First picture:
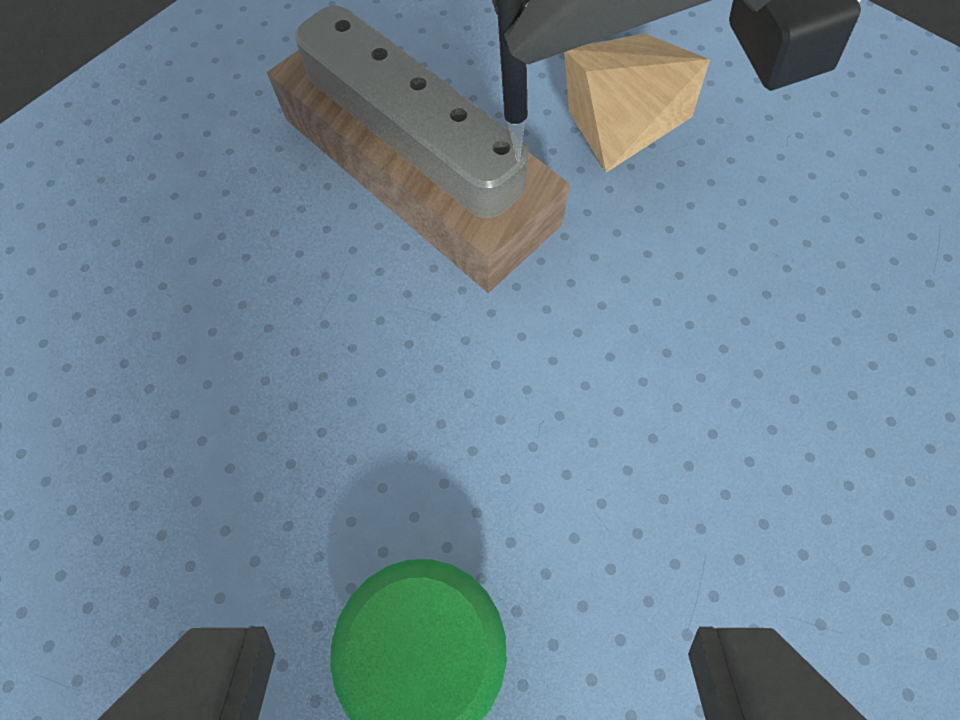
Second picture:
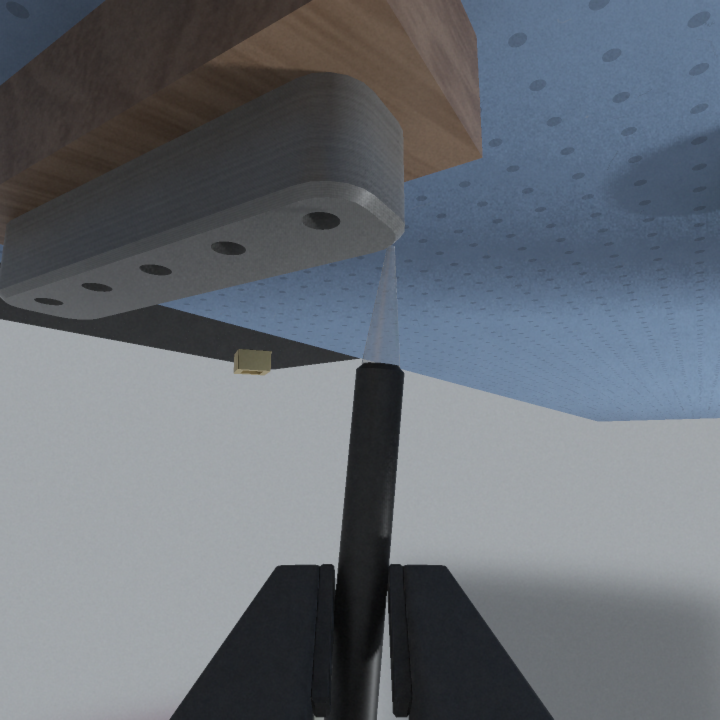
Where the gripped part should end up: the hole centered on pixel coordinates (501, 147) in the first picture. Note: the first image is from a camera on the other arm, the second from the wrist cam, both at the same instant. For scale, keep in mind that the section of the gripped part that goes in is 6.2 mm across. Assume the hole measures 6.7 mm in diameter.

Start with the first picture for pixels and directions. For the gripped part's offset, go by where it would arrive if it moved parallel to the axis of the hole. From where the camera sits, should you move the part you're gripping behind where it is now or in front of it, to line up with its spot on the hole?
Behind
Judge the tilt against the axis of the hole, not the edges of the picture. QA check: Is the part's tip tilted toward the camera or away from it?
The tip is tilted 4° toward the camera.
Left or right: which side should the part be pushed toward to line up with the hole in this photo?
left
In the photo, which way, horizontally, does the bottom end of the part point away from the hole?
Right
